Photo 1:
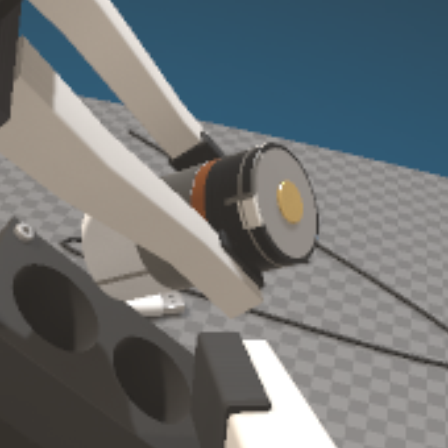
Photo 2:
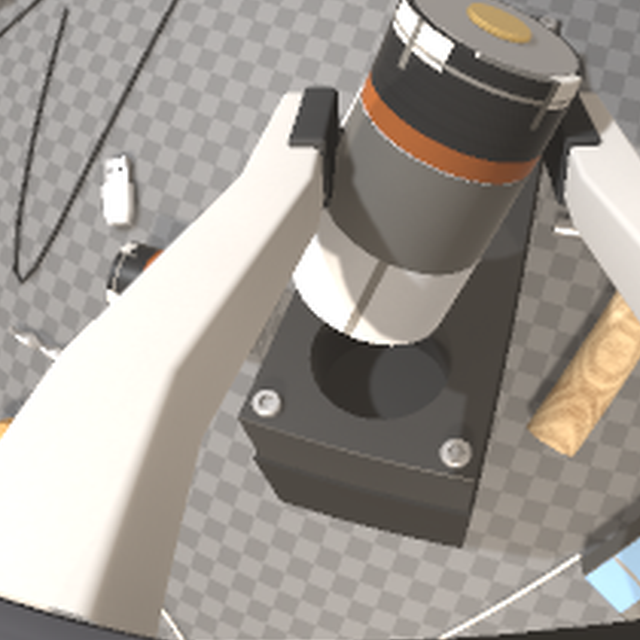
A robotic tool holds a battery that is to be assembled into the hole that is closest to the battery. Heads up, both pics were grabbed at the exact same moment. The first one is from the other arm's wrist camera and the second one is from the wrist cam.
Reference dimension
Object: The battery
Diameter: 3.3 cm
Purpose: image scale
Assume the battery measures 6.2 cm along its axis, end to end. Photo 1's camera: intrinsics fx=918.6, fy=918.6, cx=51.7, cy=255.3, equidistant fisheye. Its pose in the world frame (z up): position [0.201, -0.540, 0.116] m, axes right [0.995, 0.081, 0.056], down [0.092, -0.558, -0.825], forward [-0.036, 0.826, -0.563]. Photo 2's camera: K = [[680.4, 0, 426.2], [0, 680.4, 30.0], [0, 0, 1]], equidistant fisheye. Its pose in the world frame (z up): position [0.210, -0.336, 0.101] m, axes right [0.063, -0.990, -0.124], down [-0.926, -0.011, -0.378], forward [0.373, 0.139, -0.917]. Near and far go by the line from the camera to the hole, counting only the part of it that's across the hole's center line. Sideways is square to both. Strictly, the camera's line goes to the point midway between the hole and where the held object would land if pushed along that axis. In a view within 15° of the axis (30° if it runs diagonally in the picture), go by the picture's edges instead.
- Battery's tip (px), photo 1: (118, 247)
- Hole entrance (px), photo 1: (56, 307)
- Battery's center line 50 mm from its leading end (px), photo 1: (254, 211)
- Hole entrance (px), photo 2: (381, 355)
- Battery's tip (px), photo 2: (369, 283)
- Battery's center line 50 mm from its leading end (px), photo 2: (470, 82)
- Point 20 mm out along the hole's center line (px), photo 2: (377, 313)
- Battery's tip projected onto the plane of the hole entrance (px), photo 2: (376, 353)
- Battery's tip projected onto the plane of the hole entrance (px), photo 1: (58, 305)

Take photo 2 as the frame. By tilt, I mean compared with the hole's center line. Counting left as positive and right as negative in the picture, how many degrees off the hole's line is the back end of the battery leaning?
-23°

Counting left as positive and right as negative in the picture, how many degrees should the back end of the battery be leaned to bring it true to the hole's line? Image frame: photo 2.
23°

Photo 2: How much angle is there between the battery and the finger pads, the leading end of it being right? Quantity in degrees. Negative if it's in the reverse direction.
-22

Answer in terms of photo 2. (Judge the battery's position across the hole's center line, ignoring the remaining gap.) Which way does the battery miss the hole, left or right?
left

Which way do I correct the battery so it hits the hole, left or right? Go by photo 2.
right

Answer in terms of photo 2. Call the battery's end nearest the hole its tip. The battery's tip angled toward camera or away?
toward

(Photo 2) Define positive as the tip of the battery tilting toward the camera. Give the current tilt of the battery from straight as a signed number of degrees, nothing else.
10

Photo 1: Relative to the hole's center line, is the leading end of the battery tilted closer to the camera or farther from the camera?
Farther
